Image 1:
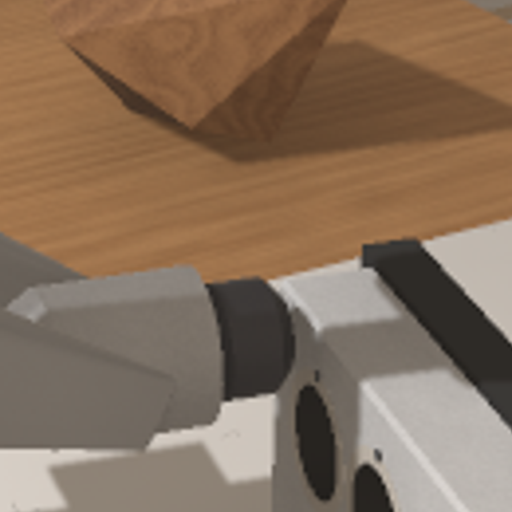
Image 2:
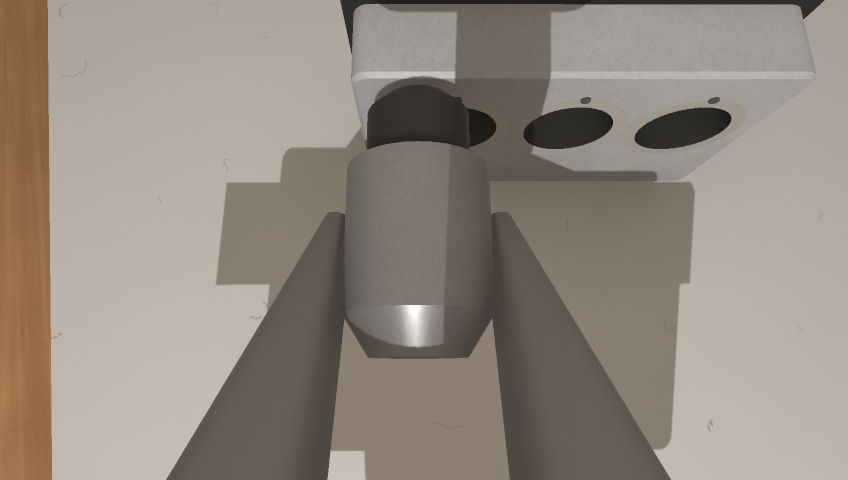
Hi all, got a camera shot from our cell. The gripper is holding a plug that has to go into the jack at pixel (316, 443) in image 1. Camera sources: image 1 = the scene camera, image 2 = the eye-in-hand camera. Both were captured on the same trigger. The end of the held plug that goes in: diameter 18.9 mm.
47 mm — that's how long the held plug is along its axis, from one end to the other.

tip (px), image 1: (280, 332)
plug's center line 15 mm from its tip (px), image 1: (191, 346)
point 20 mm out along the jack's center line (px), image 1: (198, 462)
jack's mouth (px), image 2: (452, 130)
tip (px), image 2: (418, 104)
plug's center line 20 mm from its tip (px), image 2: (418, 204)
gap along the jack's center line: 4 mm
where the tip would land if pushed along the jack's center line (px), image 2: (418, 87)
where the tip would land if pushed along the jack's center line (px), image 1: (302, 329)

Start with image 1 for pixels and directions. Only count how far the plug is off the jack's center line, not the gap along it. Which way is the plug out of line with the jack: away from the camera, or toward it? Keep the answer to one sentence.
It is out of line toward the camera.

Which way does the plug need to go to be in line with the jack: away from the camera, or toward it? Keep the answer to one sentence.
It needs to go away from the camera.

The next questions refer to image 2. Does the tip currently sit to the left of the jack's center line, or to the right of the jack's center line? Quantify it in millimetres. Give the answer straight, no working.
left, 7 mm

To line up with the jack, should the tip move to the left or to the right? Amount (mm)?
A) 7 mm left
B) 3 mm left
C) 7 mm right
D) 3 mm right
C
